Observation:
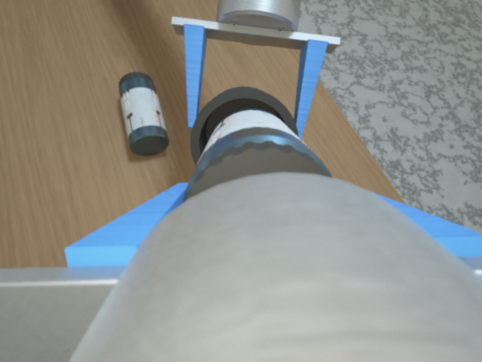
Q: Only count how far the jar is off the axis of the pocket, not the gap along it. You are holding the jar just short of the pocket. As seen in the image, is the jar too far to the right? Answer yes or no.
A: Yes
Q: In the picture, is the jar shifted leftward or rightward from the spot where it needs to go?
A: It's shifted rightward.
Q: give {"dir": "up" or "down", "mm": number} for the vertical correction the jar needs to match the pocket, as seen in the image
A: {"dir": "up", "mm": 2.5}
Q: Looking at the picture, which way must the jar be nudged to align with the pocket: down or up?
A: Up
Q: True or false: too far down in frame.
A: True
